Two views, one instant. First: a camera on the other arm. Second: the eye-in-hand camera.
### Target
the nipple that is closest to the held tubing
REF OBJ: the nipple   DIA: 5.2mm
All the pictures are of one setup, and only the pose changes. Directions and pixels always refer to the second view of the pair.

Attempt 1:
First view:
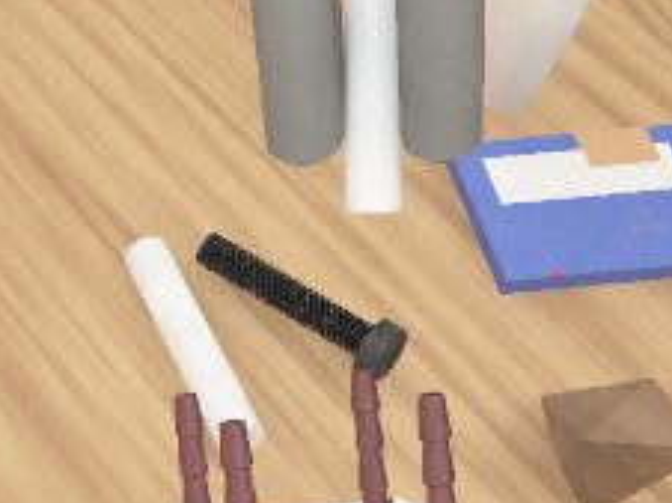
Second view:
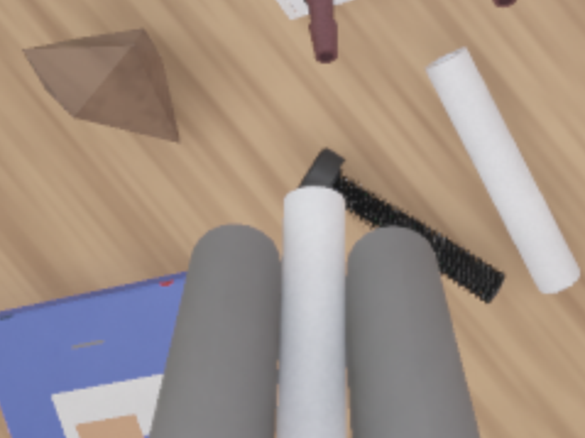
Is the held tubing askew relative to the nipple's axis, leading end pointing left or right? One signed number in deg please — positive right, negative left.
5
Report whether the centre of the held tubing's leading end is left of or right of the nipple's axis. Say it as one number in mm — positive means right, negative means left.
-4.5
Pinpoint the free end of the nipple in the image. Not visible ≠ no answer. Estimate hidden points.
(326, 56)
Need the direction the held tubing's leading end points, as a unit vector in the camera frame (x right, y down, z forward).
[0.00, -0.81, 0.59]

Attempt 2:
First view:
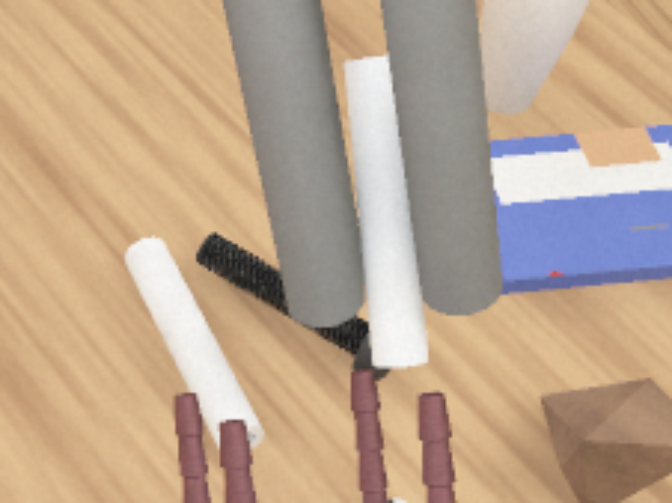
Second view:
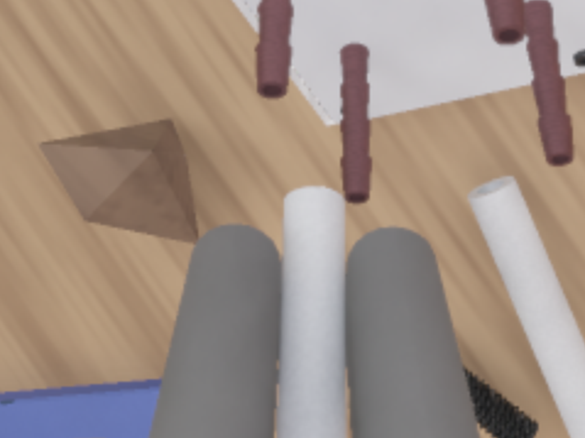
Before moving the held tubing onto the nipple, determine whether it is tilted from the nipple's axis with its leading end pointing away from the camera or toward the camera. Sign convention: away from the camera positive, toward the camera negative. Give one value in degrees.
0
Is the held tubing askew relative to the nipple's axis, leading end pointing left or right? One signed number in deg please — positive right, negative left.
0
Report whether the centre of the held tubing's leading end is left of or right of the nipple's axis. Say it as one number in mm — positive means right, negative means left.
-6.7
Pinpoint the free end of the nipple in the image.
(356, 198)
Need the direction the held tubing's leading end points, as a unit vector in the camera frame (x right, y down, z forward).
[0.00, -0.81, 0.59]

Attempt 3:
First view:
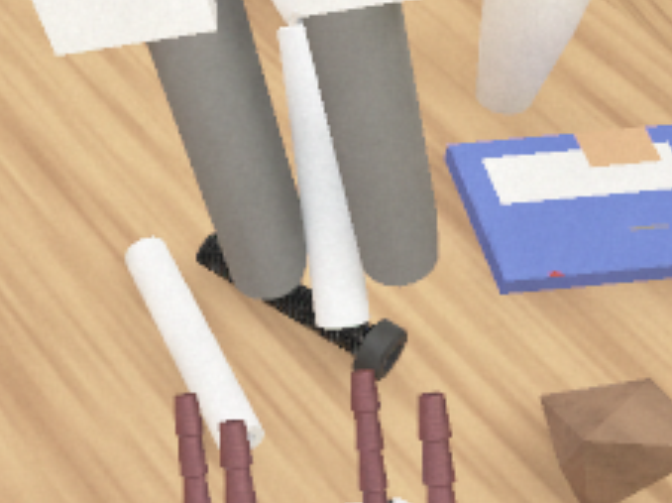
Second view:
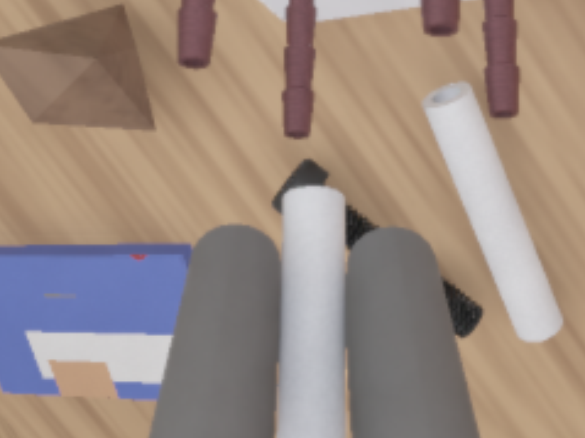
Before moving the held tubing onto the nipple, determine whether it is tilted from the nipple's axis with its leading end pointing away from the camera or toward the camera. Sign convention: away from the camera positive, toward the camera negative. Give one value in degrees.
7
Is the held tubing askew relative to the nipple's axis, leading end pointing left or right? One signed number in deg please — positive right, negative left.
-1
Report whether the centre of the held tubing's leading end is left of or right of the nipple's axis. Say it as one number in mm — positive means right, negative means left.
2.9
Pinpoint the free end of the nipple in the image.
(296, 135)
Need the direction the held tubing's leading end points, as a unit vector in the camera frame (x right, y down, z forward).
[0.01, -0.89, 0.46]

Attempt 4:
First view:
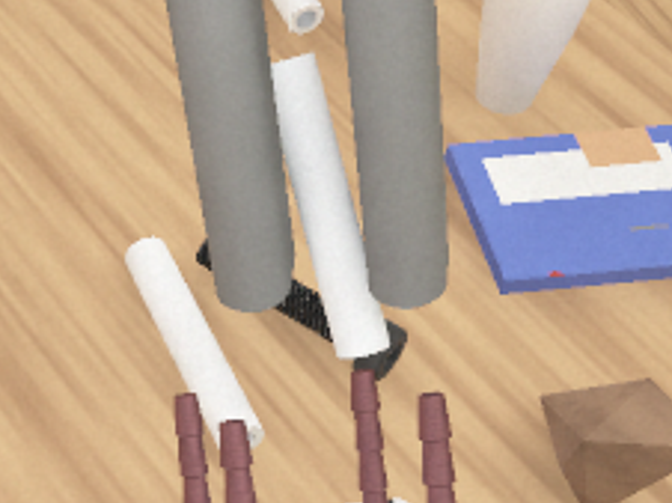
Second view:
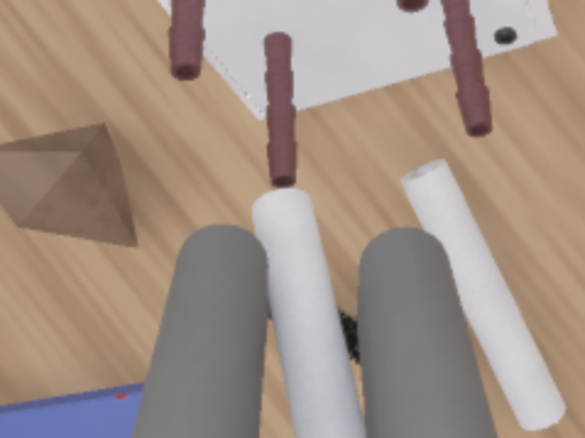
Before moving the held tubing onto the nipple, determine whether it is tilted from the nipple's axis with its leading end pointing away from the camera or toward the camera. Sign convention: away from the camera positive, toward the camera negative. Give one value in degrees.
4
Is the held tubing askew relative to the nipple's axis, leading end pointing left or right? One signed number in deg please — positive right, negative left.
-9
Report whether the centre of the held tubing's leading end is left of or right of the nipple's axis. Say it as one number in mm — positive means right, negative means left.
-0.5
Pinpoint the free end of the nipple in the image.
(283, 182)
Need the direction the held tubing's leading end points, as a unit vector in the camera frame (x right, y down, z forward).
[-0.21, -0.74, 0.64]

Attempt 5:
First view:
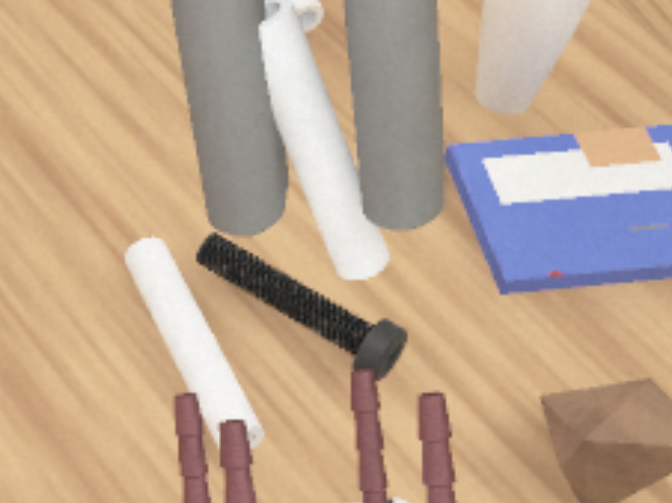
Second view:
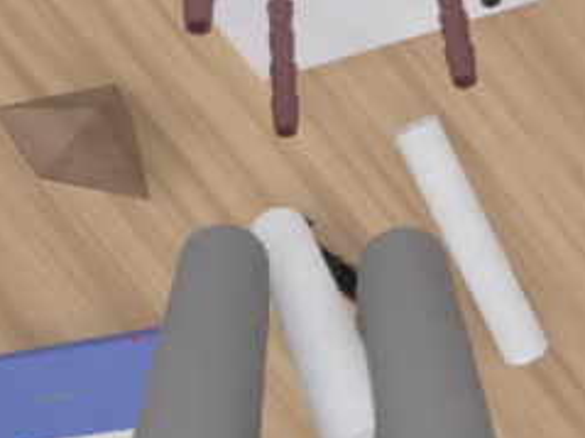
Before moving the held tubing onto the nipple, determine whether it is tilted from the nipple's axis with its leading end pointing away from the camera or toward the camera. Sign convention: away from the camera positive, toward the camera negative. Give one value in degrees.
34
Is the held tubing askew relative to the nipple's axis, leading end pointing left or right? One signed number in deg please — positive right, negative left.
-10
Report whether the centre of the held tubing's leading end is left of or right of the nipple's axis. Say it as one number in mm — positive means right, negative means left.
-1.9
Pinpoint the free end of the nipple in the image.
(286, 131)
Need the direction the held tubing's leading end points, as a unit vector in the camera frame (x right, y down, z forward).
[-0.24, -0.33, 0.92]

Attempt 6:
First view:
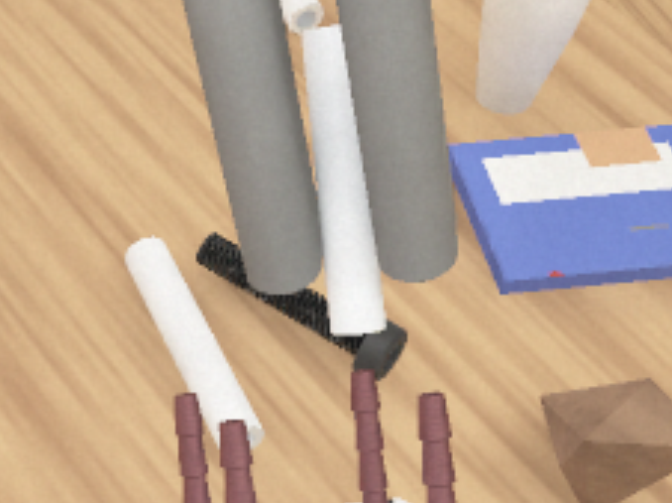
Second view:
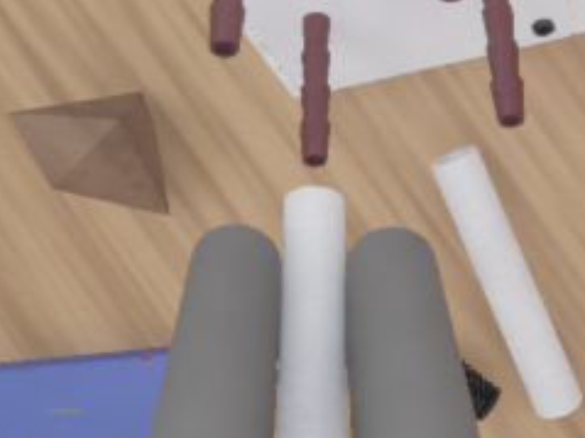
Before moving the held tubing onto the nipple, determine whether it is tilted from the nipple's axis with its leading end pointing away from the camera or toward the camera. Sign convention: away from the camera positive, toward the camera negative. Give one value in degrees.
0
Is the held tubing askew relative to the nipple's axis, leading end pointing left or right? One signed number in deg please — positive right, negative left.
0
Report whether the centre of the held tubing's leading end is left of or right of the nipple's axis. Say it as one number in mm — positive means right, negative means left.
0.0
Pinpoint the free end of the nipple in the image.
(314, 160)
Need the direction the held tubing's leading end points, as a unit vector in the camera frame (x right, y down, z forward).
[0.00, -0.81, 0.59]
